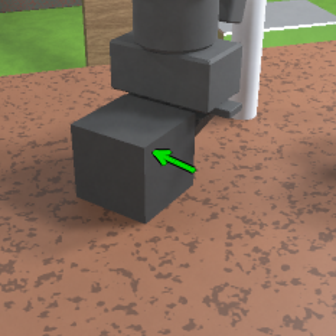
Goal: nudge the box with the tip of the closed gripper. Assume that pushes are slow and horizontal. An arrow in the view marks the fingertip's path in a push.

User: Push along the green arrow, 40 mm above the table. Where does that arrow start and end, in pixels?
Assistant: From (193, 170) to (155, 152)

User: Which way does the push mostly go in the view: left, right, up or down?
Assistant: left

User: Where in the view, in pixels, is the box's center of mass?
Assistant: (134, 155)

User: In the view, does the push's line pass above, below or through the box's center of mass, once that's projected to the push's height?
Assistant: Through it

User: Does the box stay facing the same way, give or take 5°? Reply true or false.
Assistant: true
